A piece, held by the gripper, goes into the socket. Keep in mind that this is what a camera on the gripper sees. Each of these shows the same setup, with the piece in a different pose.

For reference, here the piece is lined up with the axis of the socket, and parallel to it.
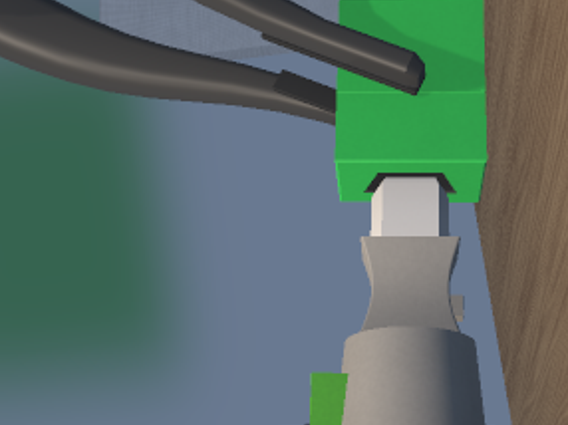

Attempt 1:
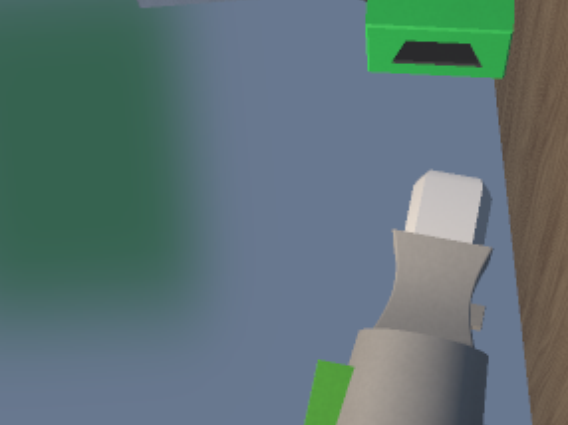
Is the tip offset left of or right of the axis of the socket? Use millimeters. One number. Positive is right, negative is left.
4.2
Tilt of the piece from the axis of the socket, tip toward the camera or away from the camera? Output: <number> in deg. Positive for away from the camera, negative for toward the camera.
-4
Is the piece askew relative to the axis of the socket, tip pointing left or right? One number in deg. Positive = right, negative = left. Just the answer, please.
7
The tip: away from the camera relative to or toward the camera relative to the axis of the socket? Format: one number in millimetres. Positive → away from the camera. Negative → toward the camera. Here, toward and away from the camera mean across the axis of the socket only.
-2.5
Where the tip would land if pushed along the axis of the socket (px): (461, 47)

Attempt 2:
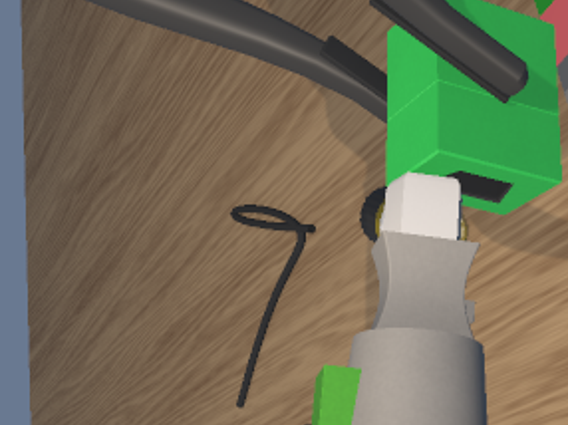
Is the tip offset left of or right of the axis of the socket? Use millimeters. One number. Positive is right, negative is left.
-7.6
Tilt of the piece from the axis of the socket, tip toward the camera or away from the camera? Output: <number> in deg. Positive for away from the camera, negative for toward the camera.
-2
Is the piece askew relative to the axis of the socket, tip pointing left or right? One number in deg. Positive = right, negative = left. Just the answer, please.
4
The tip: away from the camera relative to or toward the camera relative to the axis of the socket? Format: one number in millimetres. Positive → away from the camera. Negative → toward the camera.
-3.7
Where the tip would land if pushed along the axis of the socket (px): (428, 177)

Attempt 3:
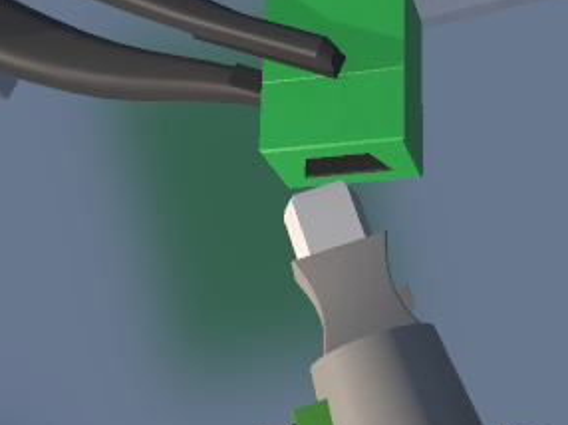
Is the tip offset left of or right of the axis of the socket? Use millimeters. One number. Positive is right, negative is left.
-4.2
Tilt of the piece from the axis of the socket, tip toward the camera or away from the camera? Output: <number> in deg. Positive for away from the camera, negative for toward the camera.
0
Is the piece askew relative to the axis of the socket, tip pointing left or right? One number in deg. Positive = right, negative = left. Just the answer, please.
-19
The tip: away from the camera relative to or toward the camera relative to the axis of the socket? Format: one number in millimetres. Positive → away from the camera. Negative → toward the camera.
-2.5
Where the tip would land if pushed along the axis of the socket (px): (318, 159)

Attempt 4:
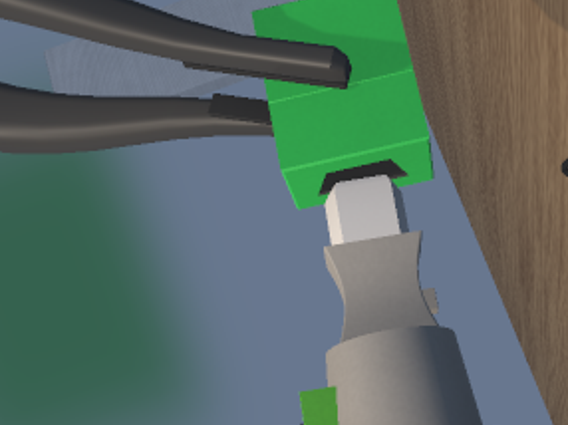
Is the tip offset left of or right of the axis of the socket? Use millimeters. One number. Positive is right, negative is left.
-0.2
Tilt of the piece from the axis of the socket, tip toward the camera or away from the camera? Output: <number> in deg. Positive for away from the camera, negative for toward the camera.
-2
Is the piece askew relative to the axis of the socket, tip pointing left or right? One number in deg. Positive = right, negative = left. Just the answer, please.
2
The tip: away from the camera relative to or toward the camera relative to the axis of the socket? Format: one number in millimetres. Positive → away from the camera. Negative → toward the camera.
-0.1
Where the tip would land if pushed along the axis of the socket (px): (359, 176)

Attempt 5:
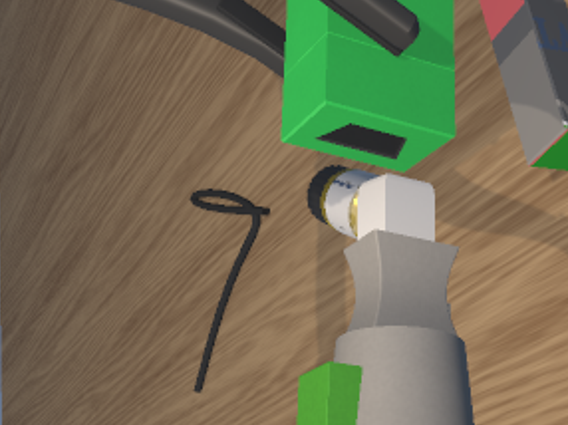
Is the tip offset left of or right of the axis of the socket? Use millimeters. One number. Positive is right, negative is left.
5.8
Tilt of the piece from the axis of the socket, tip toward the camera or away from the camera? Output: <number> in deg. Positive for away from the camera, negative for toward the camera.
0
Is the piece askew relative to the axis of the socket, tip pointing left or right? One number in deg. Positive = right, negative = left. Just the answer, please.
0
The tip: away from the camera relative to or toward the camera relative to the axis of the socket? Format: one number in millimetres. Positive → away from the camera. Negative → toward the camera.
2.0
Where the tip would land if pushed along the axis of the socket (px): (401, 145)
